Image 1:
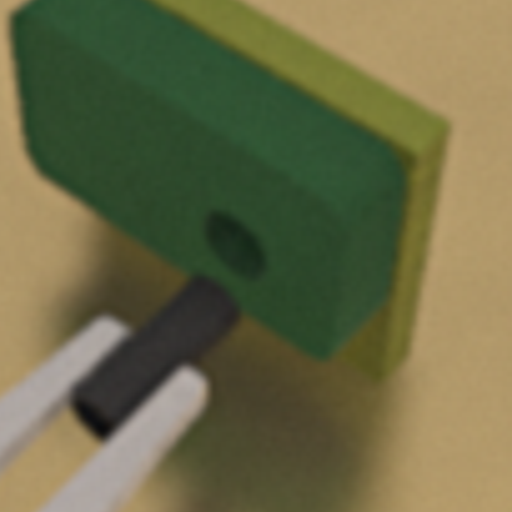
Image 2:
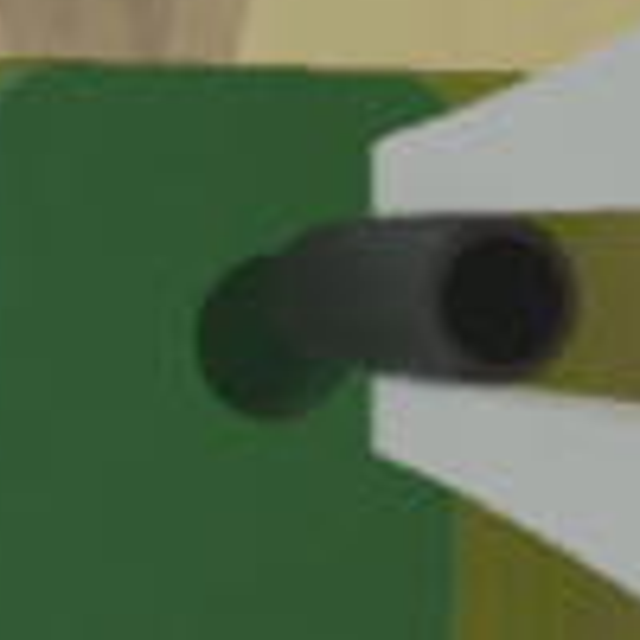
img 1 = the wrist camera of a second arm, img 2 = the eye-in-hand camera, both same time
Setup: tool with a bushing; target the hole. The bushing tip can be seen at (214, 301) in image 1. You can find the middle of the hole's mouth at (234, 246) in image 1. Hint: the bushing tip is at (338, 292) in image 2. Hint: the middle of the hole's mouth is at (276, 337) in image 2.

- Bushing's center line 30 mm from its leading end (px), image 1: (95, 420)
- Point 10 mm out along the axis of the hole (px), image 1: (195, 282)
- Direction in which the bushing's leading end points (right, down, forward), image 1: [0.64, -0.68, 0.37]
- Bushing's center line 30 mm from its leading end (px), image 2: (501, 300)
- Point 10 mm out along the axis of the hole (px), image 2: (318, 347)
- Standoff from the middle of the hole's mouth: 10.1 mm
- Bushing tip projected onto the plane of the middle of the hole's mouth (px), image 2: (294, 285)
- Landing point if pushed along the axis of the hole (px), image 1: (254, 265)
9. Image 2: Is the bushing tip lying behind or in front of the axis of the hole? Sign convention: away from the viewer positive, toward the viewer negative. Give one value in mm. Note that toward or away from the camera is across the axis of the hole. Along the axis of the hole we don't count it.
0.7
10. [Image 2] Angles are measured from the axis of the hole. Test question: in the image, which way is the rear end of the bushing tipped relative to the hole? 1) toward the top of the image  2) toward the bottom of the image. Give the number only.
1
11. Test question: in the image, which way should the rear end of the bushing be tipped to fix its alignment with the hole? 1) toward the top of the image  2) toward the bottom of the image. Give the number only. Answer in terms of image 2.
2
